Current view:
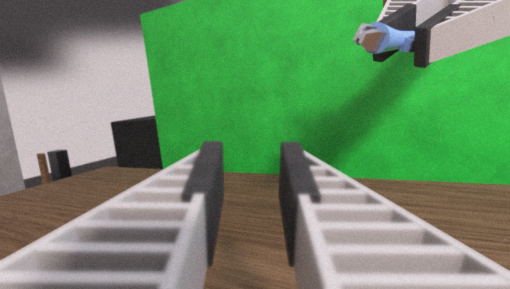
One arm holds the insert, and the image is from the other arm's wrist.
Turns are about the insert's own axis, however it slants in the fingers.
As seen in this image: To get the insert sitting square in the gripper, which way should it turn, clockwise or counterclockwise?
counterclockwise
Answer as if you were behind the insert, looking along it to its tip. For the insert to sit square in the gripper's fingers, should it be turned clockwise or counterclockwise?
clockwise
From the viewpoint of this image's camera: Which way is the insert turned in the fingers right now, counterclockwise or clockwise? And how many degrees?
21° clockwise
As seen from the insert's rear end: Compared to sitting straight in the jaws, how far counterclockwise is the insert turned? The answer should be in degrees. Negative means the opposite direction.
21
